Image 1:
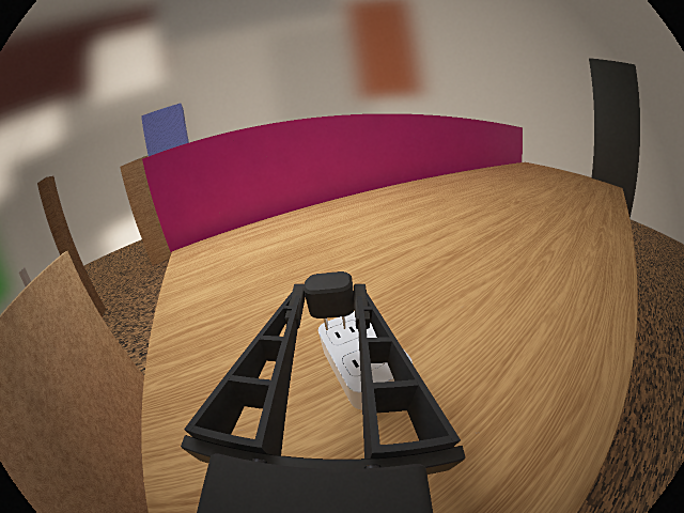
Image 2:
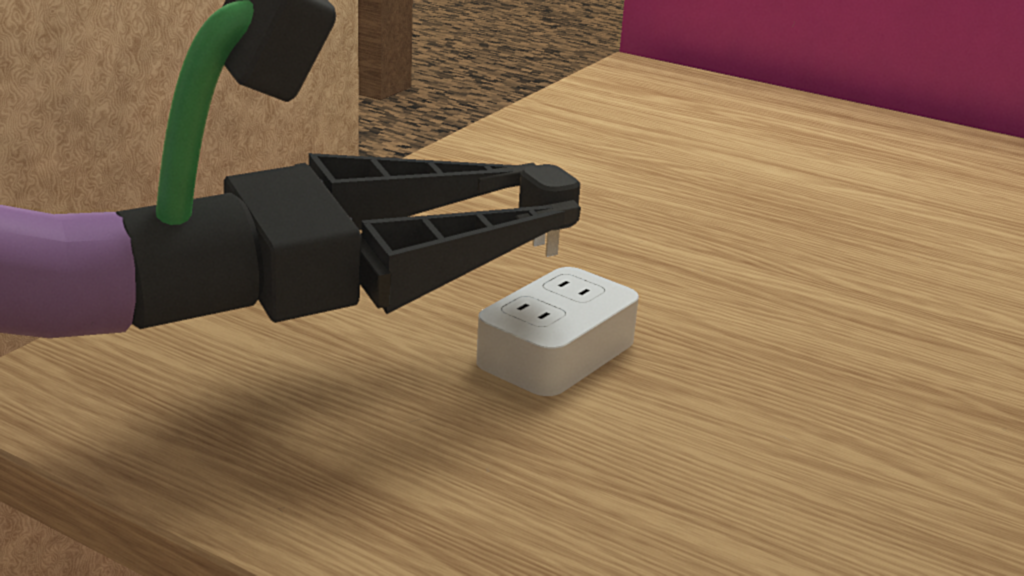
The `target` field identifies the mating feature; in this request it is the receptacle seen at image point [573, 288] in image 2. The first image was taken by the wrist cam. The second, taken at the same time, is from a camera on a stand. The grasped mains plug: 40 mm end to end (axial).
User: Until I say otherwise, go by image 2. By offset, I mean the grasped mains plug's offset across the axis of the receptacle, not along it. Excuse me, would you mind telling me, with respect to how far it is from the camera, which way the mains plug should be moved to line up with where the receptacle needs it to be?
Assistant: Farther from the camera
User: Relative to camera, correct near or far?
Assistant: Far
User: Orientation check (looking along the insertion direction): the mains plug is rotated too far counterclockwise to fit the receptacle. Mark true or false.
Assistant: False
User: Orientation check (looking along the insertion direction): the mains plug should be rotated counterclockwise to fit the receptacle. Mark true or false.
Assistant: True
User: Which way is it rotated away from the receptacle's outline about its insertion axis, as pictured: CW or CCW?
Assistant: CW
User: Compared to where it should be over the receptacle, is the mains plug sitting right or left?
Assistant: left
